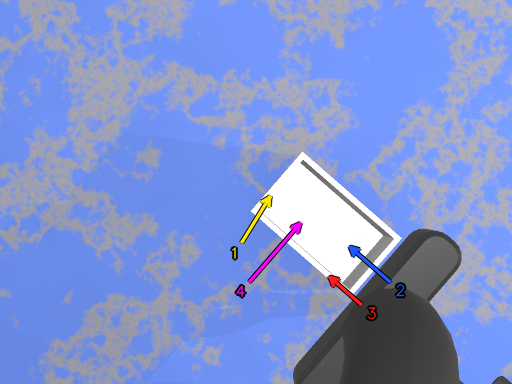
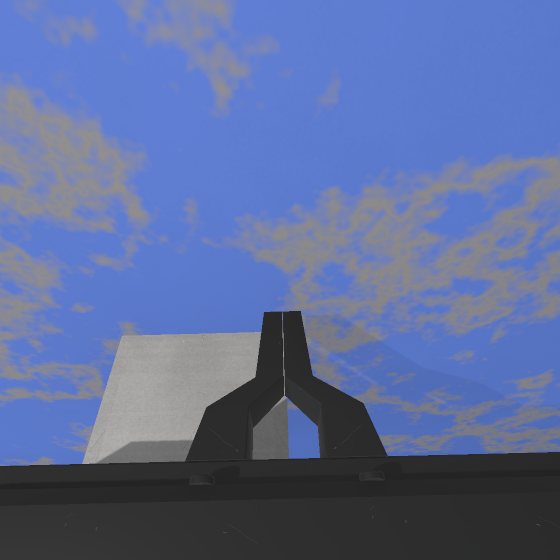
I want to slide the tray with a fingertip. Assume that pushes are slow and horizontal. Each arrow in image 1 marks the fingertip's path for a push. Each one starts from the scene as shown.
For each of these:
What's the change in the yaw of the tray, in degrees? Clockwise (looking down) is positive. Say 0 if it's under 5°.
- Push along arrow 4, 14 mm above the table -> 14
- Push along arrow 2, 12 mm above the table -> 0
